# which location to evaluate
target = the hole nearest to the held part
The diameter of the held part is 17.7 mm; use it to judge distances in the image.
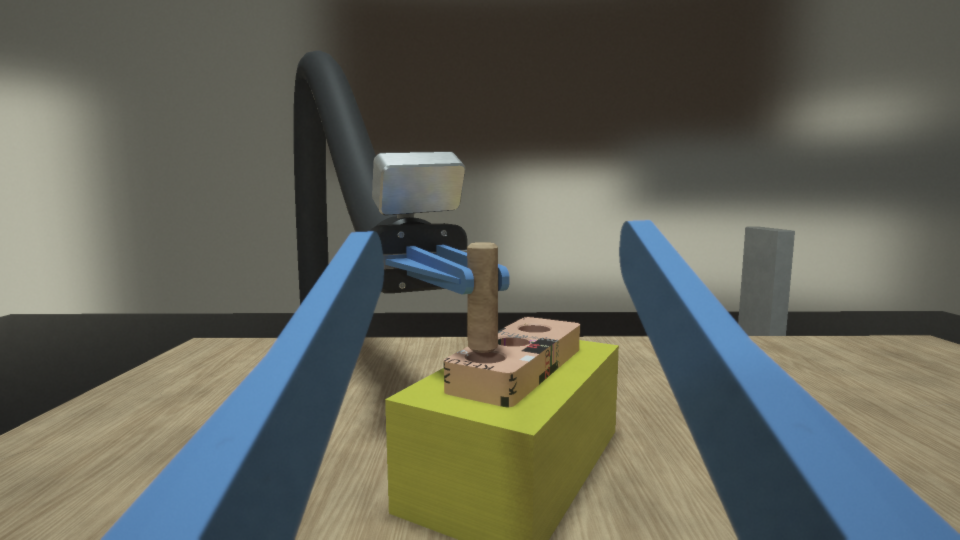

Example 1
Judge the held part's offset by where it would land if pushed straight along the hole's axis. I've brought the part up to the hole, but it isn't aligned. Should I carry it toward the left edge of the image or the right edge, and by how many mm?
The right edge, 1.7 mm
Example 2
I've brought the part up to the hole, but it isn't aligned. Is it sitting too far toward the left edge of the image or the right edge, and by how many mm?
The left edge, 1.7 mm
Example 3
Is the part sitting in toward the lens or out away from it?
out
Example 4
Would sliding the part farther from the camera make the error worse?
Yes
